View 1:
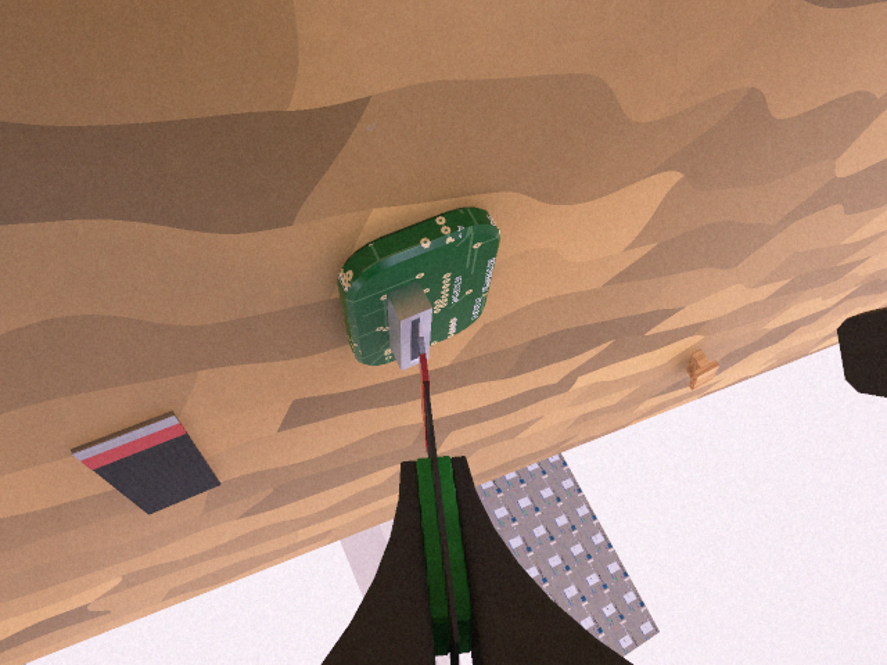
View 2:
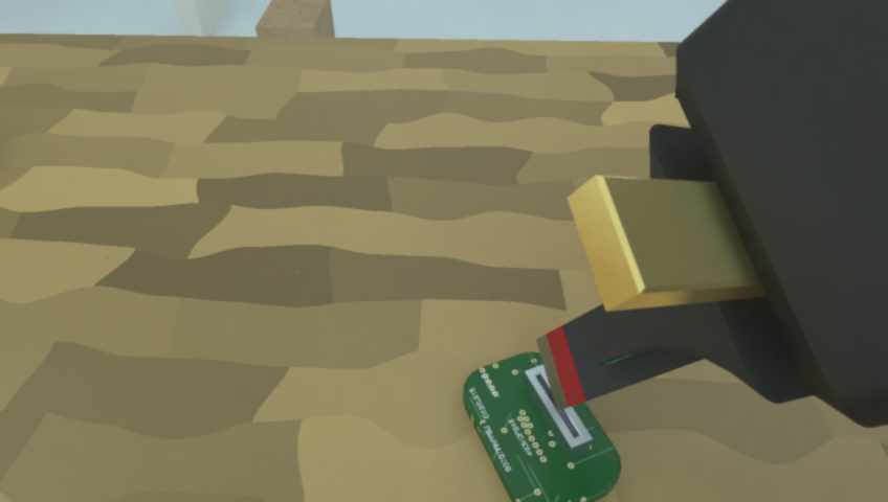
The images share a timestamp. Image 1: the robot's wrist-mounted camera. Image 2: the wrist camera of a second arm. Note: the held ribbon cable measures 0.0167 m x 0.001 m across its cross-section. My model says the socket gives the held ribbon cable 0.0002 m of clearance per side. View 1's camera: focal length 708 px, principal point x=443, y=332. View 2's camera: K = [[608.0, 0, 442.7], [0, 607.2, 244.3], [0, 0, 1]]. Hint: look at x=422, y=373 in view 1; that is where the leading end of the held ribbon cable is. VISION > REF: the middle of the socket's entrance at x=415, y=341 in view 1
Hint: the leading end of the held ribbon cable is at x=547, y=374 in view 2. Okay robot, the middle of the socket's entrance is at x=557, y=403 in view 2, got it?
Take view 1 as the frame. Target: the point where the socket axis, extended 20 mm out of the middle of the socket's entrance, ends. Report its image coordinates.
x=470, y=450
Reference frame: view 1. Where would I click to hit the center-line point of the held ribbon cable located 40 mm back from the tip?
x=448, y=595
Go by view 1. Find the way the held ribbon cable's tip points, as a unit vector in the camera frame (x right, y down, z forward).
[-0.10, -0.65, 0.75]
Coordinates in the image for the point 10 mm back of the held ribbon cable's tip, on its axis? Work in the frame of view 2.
x=575, y=362
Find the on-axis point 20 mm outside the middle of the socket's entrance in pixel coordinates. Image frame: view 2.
x=569, y=349
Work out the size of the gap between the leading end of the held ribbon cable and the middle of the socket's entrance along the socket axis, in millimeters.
4 mm
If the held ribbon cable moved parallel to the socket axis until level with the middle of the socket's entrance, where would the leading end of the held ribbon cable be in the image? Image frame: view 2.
x=546, y=383
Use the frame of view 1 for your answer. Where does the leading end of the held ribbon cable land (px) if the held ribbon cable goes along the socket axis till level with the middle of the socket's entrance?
x=413, y=355
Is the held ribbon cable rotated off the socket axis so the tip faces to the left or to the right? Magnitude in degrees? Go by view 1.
right, 13.7°
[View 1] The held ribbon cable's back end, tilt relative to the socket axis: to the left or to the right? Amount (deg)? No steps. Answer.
left, 13.7°
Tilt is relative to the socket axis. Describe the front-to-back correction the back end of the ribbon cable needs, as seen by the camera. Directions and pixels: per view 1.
Leaning away from the camera
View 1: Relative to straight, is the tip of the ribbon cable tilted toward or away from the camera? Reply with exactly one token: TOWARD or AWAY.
AWAY
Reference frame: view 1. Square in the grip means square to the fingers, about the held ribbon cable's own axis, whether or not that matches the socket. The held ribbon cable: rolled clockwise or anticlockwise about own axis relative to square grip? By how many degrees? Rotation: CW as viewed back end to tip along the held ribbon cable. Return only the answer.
0.0°
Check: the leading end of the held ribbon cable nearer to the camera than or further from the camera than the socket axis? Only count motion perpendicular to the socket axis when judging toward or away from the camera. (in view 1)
further
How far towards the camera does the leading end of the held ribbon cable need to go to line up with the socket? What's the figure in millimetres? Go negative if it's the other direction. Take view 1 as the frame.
5
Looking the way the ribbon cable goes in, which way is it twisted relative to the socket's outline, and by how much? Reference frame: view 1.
Clockwise, 3.5°
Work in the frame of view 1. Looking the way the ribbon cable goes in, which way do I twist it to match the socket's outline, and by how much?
Counterclockwise, 3.5°
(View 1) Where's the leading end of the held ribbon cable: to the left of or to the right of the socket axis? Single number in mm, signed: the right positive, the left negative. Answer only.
-1
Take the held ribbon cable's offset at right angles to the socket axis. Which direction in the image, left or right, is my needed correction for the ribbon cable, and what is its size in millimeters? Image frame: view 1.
Right, 1 mm
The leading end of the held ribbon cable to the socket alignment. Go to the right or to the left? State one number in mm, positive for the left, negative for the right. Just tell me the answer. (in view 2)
-3
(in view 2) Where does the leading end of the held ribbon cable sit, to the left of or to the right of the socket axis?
left
